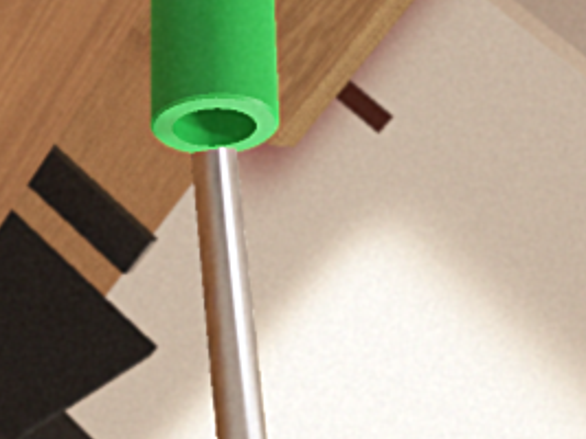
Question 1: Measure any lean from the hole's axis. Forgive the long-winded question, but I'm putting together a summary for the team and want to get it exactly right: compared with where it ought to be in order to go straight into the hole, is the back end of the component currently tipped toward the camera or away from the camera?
Away
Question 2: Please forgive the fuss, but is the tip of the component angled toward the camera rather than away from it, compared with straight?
Yes
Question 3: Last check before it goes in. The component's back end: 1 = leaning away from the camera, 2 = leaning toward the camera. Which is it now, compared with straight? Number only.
1
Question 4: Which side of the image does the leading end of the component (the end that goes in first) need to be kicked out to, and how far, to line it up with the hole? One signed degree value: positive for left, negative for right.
-4°
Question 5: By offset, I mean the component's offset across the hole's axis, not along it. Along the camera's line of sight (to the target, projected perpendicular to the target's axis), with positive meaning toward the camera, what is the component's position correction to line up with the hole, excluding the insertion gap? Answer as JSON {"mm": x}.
{"mm": -1.7}
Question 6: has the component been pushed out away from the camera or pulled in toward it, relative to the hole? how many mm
pulled in toward the camera, 1.7 mm
